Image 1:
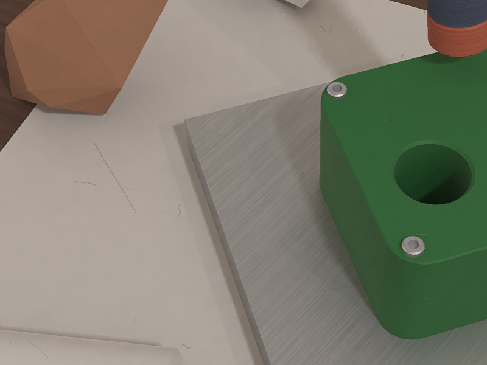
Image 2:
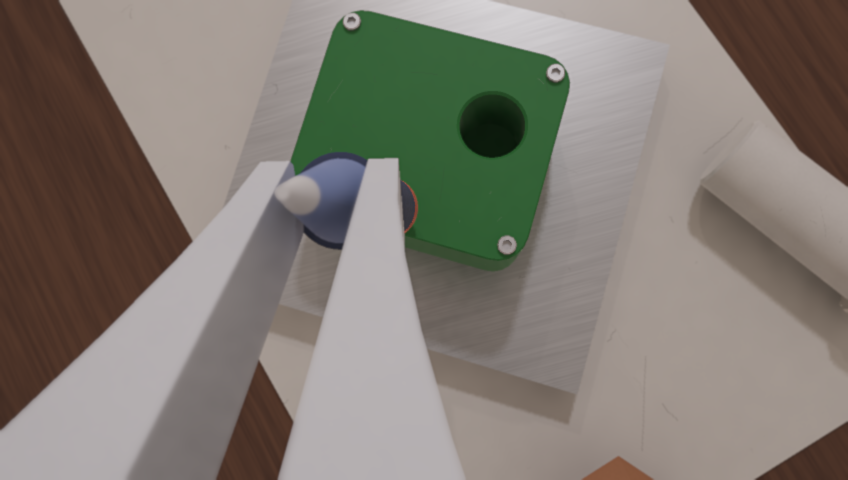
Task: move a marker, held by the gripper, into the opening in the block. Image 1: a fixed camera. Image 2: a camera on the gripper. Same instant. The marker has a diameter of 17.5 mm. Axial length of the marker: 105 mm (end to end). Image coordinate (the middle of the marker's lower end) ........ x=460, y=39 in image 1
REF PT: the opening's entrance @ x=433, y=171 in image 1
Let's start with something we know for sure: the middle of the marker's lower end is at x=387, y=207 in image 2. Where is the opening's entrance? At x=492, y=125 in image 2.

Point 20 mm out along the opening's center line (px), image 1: x=441, y=120
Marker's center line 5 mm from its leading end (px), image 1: x=460, y=24
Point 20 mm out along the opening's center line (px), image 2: x=494, y=102
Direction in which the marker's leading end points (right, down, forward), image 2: [0.07, -0.03, 1.00]
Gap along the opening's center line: 8.4 mm
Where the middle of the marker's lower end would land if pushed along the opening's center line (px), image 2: x=391, y=212
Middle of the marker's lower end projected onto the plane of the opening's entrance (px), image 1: x=456, y=61

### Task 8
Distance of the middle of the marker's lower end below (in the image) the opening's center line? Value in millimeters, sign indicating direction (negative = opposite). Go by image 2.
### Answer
+26.4

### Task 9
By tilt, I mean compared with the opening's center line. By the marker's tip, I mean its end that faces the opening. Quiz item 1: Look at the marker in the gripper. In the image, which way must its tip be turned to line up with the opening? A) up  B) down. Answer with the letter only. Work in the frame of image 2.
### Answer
B

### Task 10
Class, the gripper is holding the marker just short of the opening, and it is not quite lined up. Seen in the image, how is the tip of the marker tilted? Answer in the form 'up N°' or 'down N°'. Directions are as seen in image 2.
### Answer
up 9°

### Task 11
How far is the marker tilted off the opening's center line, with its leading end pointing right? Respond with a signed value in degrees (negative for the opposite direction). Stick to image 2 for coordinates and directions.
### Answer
0

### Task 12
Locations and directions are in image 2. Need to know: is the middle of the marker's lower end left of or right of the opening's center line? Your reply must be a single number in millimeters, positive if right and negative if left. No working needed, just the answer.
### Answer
-30.4

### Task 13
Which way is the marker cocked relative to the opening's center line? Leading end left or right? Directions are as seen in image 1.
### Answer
Right

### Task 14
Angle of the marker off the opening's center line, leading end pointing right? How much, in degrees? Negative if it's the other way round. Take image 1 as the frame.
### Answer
+7

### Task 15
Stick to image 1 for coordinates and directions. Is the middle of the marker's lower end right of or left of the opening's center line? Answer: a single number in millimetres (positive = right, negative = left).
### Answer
+1.4

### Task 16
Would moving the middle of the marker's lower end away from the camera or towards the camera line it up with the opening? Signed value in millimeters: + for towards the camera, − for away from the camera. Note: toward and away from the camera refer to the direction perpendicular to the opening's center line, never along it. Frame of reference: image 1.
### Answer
+40.2

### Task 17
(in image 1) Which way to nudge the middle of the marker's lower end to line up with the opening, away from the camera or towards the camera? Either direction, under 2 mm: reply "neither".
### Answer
Towards
